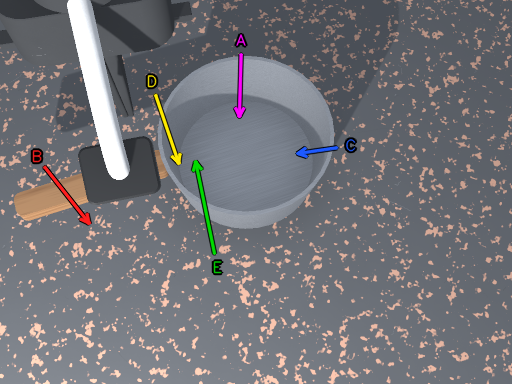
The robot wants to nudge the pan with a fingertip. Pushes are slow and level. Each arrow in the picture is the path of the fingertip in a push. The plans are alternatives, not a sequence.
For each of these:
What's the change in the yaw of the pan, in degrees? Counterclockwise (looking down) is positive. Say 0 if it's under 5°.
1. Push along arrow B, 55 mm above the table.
17
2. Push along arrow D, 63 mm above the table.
22
